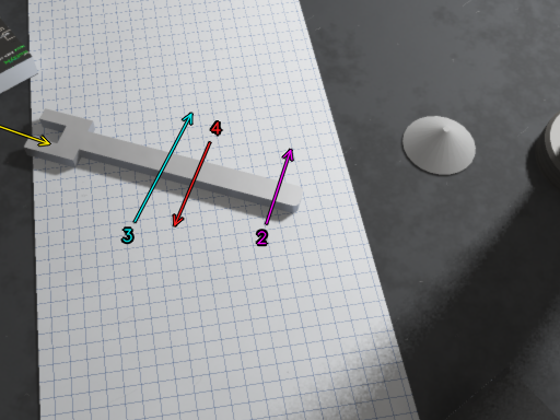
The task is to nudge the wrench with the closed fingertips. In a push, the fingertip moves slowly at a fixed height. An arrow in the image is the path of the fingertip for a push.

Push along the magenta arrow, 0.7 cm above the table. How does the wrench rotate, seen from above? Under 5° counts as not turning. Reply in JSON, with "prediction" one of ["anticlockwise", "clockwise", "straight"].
{"prediction": "anticlockwise"}
